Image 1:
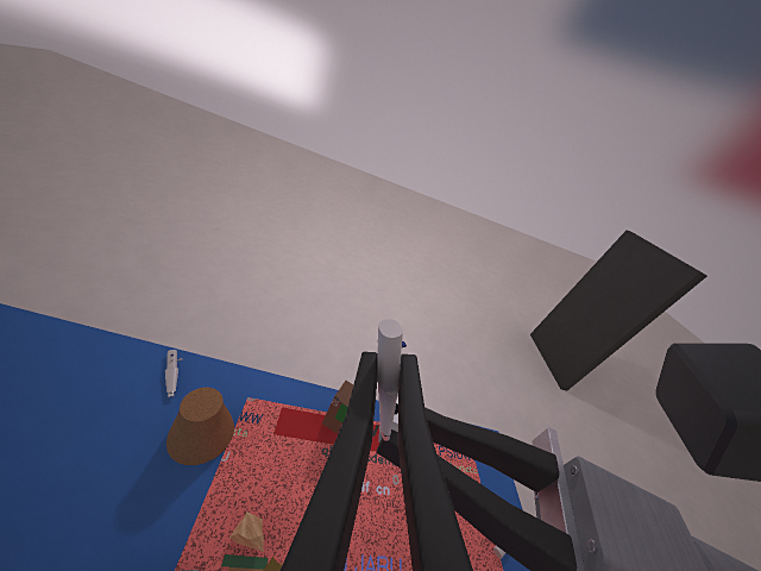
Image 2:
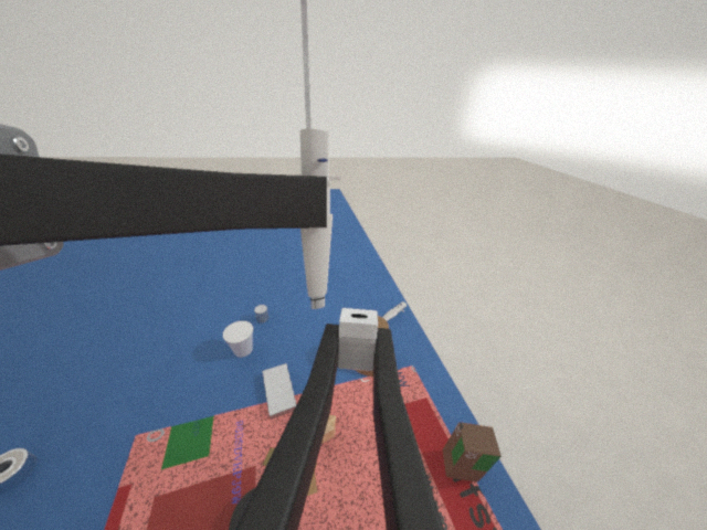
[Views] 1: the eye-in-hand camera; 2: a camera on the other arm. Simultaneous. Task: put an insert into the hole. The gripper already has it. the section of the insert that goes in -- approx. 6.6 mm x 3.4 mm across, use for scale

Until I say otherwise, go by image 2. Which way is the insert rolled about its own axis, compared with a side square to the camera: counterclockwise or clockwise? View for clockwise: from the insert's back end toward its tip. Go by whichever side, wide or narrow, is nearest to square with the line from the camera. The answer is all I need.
Counterclockwise
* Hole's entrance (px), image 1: (395, 408)
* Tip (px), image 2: (317, 306)
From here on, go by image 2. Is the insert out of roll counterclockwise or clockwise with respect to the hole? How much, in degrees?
40° counterclockwise
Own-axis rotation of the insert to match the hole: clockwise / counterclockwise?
Clockwise
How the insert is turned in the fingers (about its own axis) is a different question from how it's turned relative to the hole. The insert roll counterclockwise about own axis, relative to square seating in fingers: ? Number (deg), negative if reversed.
+24
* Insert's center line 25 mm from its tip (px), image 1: (386, 402)
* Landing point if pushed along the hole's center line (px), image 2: (317, 312)
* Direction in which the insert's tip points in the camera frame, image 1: [-0.02, 0.85, 0.52]
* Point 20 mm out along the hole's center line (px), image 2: (362, 272)
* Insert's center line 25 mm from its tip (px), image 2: (316, 250)
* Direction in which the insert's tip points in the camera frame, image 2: [-0.02, 0.96, 0.27]
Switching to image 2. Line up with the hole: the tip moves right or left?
Right
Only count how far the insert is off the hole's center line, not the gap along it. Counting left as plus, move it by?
-18 mm
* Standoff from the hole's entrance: 3 mm
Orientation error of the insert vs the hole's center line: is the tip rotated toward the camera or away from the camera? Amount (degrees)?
1° toward
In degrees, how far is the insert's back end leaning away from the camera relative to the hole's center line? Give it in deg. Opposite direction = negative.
+1
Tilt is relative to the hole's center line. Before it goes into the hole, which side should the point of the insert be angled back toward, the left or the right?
It should be angled back toward the left.
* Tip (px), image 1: (385, 434)
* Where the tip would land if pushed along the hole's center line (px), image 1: (384, 438)
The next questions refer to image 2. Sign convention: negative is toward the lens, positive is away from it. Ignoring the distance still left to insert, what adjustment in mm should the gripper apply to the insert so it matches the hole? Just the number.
-1
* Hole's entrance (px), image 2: (359, 316)
